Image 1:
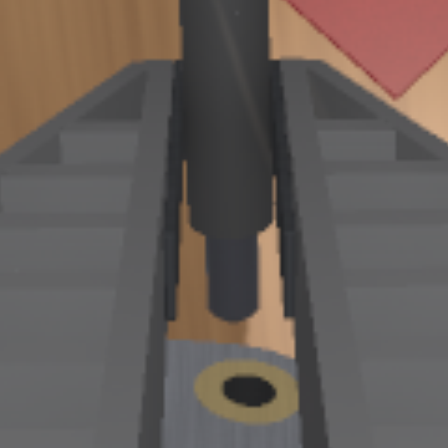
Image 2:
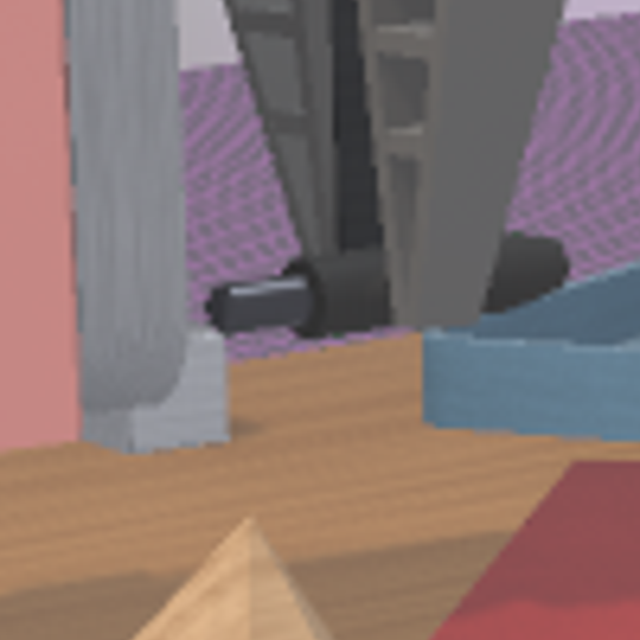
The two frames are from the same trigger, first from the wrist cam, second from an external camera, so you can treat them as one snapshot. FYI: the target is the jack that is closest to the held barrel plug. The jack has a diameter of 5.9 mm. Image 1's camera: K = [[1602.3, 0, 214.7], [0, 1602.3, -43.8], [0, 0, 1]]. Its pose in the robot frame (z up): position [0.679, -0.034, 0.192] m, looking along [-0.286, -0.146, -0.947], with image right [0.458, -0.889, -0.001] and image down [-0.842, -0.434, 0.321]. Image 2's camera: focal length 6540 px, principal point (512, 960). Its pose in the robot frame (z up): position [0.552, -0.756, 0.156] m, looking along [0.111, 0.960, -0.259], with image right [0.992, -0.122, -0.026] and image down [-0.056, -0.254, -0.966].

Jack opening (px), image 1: (248, 390)
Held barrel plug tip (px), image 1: (234, 312)
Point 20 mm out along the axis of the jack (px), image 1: (267, 223)
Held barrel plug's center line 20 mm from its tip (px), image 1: (228, 138)
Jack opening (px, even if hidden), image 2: (146, 322)
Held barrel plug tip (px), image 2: (215, 310)
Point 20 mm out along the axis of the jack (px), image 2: (316, 303)
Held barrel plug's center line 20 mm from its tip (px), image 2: (372, 289)
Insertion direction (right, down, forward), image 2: [-0.87, 0.15, -0.46]
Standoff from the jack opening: 9.3 mm
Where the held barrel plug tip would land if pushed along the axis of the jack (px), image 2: (135, 319)
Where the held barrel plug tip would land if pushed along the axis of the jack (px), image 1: (225, 388)
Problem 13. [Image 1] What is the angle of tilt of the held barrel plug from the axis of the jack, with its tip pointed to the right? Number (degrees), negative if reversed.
7
